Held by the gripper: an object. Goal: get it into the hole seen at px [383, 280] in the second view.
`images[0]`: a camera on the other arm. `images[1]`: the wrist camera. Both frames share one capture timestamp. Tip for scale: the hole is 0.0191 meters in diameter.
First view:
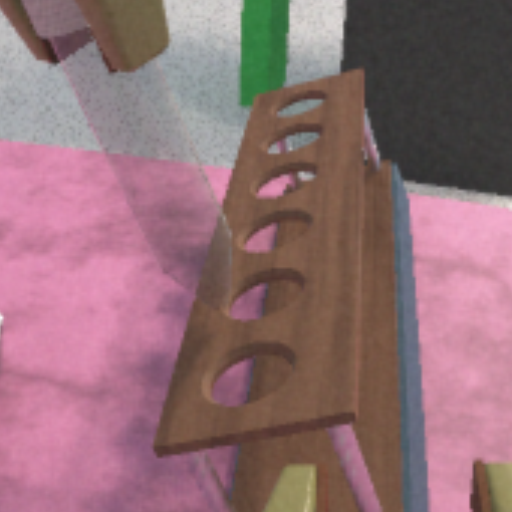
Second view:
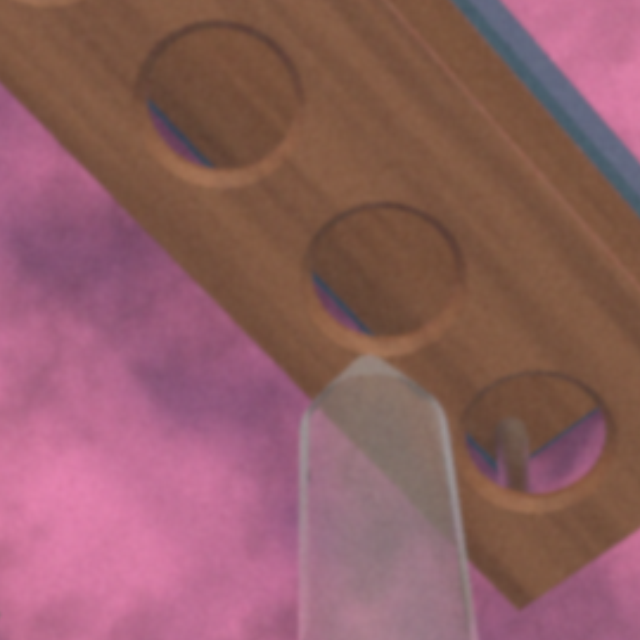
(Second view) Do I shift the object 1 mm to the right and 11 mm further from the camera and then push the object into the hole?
Not yet. That move goes the wrong way. Swing the object's rear end 4 degrees to the left and 4 degrees nearer to the camera, pivoting on its tip. Shift the object 1 mm to the right and 11 mm nearer to the camera. Then push it straight in.
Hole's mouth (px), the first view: [262, 293]
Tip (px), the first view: [220, 303]
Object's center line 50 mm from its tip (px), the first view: [139, 128]
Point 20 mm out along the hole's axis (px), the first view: [236, 224]
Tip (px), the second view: [368, 369]
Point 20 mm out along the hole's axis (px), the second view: [380, 344]
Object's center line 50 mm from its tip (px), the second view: [385, 607]
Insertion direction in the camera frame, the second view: [0.08, -0.42, 0.90]
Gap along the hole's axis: 4 mm
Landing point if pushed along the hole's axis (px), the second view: [369, 357]
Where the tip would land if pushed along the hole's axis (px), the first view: [225, 316]

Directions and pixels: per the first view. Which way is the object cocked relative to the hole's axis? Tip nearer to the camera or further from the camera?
Further

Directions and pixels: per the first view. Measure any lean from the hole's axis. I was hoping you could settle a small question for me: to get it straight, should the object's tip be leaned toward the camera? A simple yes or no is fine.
Yes

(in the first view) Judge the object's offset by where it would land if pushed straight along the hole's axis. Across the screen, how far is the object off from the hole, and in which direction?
11 mm to the left

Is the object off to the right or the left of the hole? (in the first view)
It's off to the left.
